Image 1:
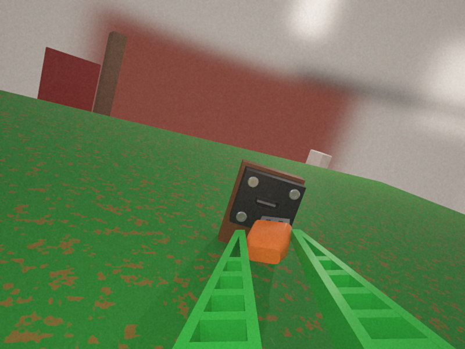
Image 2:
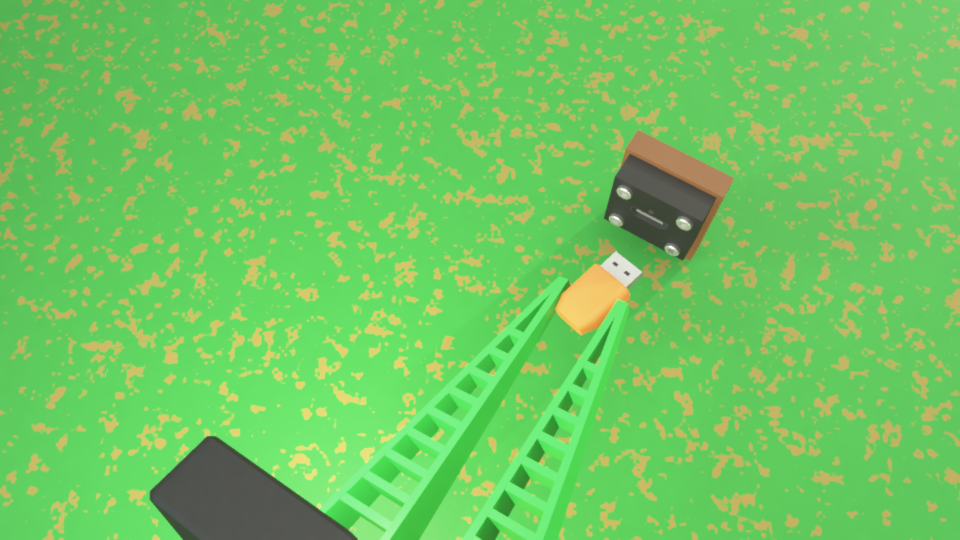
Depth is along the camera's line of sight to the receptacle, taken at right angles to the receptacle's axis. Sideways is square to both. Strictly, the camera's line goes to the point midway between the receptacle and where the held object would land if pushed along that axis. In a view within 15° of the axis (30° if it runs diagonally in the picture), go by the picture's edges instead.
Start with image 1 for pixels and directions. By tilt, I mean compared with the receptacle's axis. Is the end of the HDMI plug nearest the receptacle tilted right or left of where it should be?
right

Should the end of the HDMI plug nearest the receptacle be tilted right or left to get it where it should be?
left

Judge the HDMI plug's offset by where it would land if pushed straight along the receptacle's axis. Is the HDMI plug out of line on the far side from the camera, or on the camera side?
On the far side from the camera, 3 mm.

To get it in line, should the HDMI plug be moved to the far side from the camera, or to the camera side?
To the camera side, 3 mm.

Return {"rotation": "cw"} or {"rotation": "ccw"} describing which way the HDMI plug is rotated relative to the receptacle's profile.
{"rotation": "ccw"}

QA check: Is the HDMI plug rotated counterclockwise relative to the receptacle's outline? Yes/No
Yes

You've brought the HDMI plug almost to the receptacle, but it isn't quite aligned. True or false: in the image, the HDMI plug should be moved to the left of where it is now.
True

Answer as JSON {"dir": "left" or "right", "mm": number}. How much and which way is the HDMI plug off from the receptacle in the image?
{"dir": "right", "mm": 1}

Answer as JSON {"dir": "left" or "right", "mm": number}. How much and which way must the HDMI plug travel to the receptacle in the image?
{"dir": "left", "mm": 1}
